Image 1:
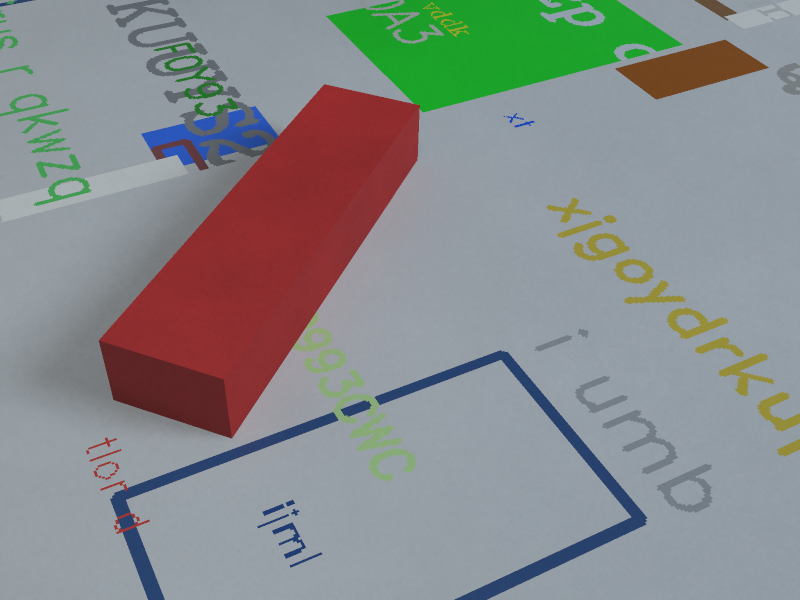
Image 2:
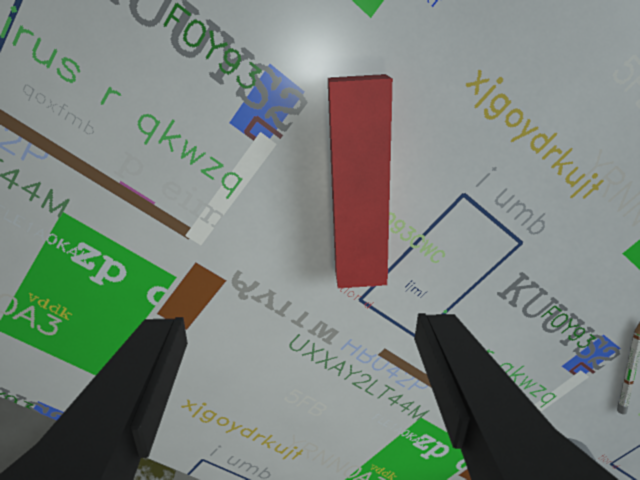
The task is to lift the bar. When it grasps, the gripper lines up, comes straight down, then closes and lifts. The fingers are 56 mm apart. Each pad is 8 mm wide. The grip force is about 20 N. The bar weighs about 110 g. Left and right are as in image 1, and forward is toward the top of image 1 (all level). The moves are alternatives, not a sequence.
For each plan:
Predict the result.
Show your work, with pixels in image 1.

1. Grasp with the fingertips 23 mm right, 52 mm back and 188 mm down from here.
Open fingertips: (212, 210) and (369, 259)
Their height above the table: 14 mm
Way in: clear.
The fingers overlap it by 9 mm from their tips.
Width at the pads: 36 mm
Once gripped, the pads press on it head-on.
Weight: about 110 g
Center of mass: (284, 234), 2 mm horizontally from the middle of where it's gripped
The pads can hold that.
Answer: It's held firmly, and lifts cleanly.

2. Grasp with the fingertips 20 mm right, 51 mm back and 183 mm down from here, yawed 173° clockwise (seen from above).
Open fingertips: (196, 200) and (365, 236)
Their height above the table: 20 mm
Way in: clear.
The fingers overlap it by 4 mm from their tips.
Width at the pads: 36 mm
Once gripped, the pads press on it head-on.
Weight: about 110 g
Center of mass: (284, 234), 2 mm horizontally from the middle of where it's gripped
The pads can hold that.
Answer: It's held firmly, and lifts cleanly.

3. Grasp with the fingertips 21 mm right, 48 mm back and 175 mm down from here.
Open fingertips: (203, 166) and (363, 214)
Their height above the table: 28 mm
Way in: clear.
Between the pads: nothing. They close 5 mm short of it.
Answer: The fingers miss it, and close on air.
